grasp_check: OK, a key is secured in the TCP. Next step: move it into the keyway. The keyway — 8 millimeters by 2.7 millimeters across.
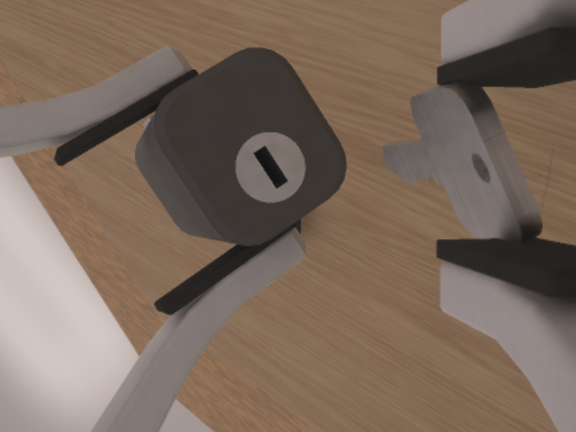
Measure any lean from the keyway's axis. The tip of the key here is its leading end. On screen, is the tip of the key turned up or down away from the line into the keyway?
up

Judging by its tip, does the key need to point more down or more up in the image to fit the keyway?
down

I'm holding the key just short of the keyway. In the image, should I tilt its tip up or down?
Down

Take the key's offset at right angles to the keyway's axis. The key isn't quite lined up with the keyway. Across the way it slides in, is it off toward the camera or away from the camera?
away

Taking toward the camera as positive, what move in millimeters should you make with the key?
17 mm

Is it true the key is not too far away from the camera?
No

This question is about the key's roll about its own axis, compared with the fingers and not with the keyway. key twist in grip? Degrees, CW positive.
-26°

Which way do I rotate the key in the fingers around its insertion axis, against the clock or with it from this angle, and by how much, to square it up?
With the clock, 26°

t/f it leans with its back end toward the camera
true

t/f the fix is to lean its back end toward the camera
false

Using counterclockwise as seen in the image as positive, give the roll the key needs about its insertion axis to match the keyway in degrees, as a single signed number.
8

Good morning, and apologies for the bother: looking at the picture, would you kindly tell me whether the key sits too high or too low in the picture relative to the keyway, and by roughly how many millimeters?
Too low, by 4 mm

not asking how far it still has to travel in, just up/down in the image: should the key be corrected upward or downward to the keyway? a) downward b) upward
b

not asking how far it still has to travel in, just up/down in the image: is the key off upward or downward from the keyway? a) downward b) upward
a
